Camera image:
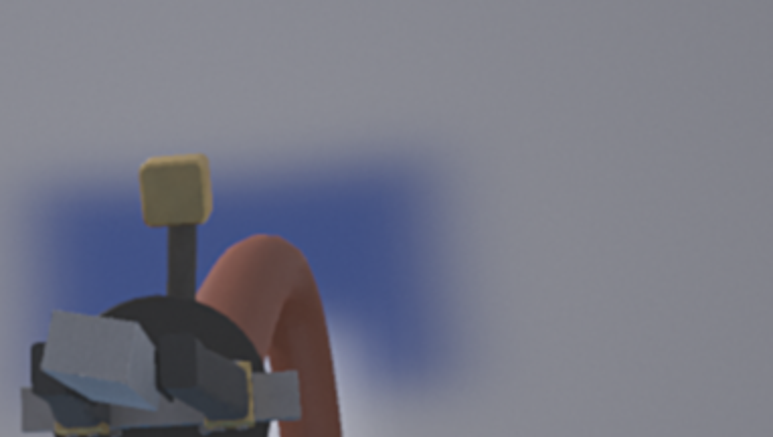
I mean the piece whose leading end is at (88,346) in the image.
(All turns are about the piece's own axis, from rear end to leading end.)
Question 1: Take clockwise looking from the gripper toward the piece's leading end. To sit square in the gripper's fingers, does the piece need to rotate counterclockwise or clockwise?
clockwise
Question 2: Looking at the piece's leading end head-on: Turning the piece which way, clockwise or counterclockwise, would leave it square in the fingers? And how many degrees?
13° counterclockwise
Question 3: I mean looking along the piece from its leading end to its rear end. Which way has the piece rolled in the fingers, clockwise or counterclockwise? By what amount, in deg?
13° clockwise
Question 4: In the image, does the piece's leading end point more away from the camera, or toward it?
toward
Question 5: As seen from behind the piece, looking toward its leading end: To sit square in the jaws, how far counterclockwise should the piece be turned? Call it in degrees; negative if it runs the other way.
-13
